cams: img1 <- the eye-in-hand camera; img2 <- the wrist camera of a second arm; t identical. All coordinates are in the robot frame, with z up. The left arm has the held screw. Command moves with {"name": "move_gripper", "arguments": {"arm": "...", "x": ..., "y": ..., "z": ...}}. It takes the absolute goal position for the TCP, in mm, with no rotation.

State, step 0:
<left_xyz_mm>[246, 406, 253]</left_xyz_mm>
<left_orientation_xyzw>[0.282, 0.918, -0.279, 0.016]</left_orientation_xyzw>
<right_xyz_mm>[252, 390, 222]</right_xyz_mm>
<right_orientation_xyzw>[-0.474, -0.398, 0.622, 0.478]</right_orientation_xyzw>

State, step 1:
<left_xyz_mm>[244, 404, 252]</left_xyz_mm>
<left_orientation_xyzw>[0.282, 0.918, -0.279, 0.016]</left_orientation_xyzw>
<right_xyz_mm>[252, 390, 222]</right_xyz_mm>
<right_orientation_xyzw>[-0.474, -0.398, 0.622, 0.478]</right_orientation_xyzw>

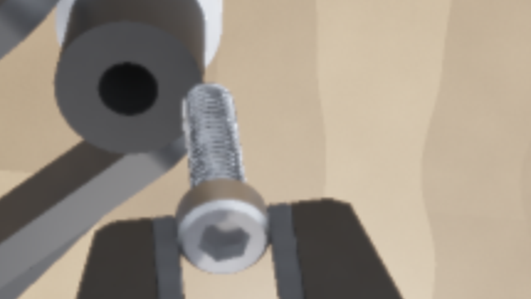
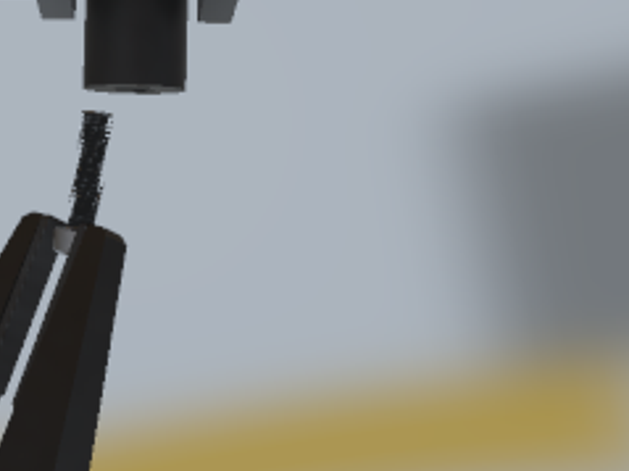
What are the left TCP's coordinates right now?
[244, 404, 252]
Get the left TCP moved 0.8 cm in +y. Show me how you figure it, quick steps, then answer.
Now at [244, 404, 252]
Move by [0, 8, 0]
x: 244 + 0 = 244
y: 404 + 8 = 412
z: 252 + 0 = 252
Answer: {"name": "move_gripper", "arguments": {"arm": "left", "x": 244, "y": 412, "z": 252}}
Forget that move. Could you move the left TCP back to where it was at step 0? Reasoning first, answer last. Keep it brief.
Now at [244, 404, 252]
Move by [2, 2, 1]
x: 244 + 2 = 246
y: 404 + 2 = 406
z: 252 + 1 = 253
Answer: {"name": "move_gripper", "arguments": {"arm": "left", "x": 246, "y": 406, "z": 253}}
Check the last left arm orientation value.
[0.282, 0.918, -0.279, 0.016]
